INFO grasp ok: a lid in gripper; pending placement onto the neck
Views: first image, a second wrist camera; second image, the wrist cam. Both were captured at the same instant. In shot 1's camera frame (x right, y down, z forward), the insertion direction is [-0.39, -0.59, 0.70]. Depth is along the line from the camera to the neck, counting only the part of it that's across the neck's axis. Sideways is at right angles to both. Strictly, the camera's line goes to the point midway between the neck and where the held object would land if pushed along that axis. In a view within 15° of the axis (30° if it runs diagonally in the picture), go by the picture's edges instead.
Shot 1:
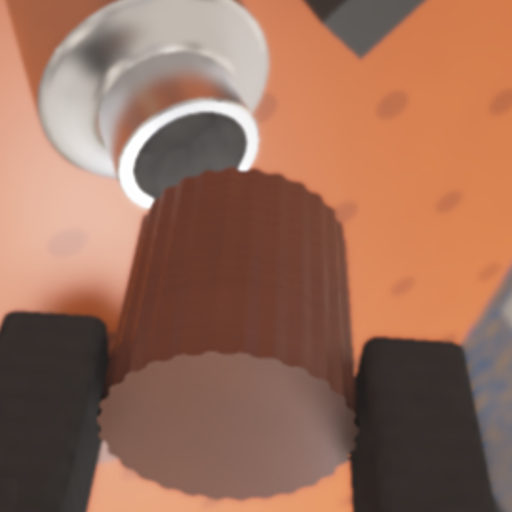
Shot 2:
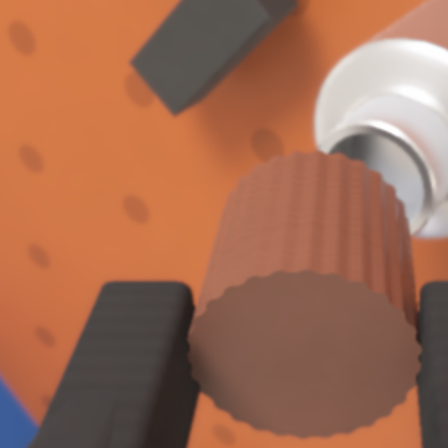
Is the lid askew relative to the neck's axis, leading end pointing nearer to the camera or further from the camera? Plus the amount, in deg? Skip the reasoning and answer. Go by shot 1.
12° further
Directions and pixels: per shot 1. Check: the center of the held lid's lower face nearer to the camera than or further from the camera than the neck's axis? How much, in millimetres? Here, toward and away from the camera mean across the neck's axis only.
1 mm further
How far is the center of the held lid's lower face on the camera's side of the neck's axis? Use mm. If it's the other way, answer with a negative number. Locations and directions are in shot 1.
-1
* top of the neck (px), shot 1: (191, 158)
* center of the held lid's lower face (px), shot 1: (242, 245)
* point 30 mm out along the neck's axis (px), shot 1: (271, 328)
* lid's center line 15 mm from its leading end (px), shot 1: (234, 343)
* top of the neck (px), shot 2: (372, 184)
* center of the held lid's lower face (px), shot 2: (315, 233)
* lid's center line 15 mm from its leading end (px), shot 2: (309, 301)
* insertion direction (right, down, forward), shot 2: [0.42, -0.50, 0.76]
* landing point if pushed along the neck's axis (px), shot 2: (364, 182)
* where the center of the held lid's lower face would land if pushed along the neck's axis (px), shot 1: (199, 157)
